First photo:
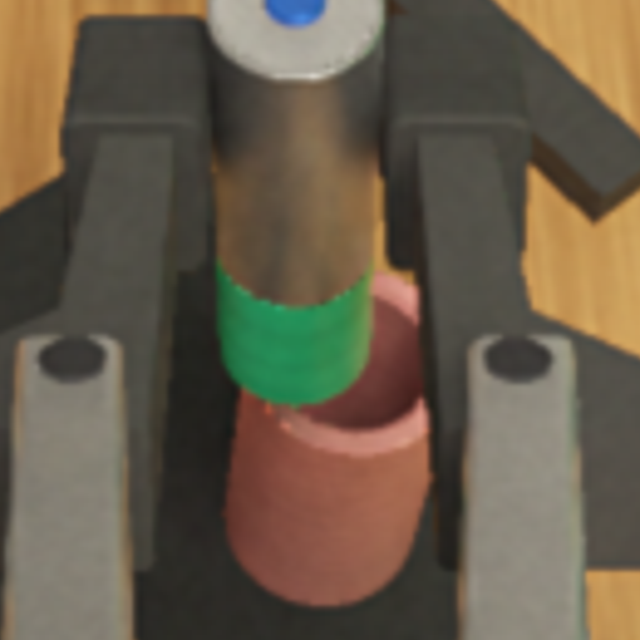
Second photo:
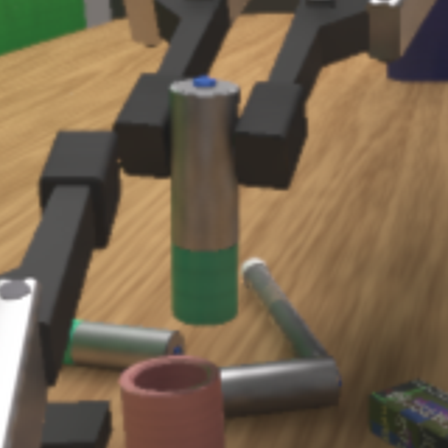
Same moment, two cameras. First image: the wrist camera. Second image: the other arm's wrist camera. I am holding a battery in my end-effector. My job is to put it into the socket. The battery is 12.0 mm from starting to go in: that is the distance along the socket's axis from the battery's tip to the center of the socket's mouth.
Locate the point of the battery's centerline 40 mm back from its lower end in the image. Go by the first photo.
(295, 83)

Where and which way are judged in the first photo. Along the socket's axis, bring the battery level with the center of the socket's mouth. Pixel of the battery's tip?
(285, 401)

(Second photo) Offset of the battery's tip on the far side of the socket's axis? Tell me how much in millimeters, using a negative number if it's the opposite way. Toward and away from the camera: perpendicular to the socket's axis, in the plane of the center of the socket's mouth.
2.7

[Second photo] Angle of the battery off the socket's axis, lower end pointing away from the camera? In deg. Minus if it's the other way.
4.3

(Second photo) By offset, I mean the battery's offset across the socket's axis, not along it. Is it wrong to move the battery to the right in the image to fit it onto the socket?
Yes

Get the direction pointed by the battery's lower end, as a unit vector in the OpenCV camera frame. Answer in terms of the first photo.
[0.00, 0.61, 0.79]

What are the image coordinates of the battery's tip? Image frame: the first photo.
(295, 342)

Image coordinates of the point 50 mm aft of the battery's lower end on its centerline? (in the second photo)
(204, 86)

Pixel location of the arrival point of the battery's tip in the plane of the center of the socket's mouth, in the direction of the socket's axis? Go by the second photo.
(208, 366)

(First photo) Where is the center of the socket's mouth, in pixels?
(354, 356)

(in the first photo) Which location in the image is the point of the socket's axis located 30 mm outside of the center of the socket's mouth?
(387, 196)

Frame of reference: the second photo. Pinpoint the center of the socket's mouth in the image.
(170, 374)

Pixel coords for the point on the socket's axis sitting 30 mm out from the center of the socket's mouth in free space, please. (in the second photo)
(159, 239)

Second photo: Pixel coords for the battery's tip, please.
(205, 313)
